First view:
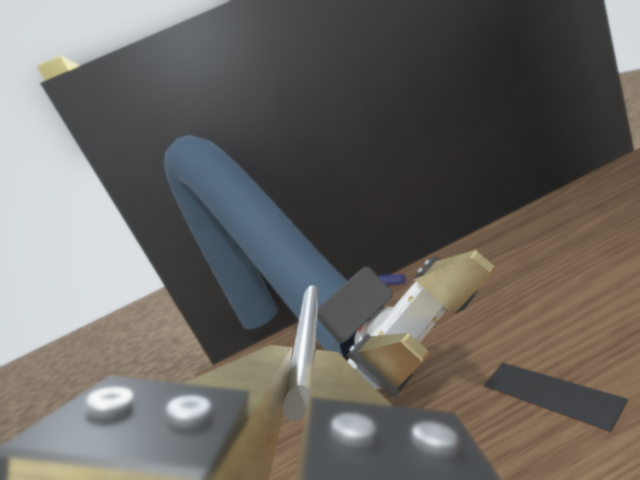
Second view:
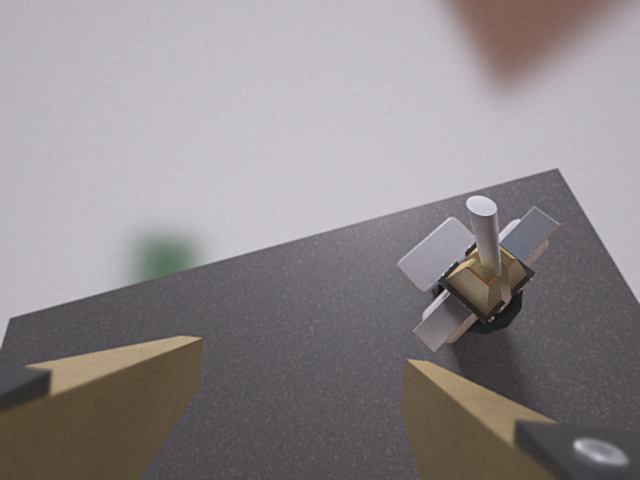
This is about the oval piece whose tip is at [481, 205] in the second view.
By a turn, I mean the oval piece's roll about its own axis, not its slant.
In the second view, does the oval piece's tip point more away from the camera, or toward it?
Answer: Toward

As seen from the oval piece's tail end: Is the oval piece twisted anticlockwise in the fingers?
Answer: No

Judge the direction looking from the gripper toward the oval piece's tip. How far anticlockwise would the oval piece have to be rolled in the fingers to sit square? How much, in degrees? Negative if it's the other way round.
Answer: 14.3

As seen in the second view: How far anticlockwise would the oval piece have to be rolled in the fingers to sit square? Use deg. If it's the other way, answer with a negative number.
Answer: -14.3
